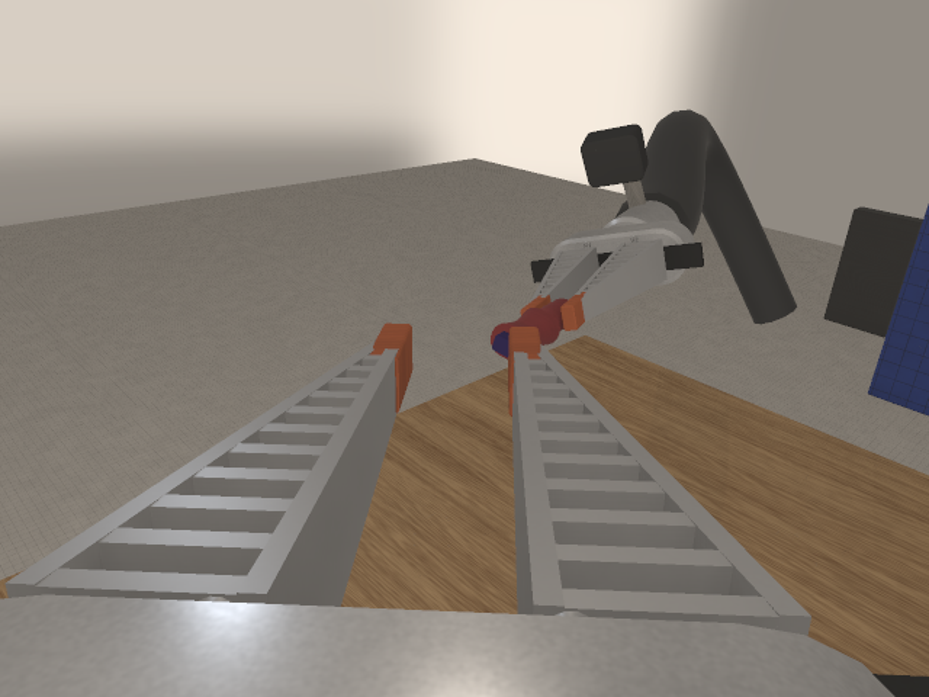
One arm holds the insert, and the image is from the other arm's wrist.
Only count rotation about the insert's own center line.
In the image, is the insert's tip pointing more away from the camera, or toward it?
Toward
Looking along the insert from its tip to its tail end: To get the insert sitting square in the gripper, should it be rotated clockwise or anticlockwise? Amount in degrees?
30 degrees anticlockwise
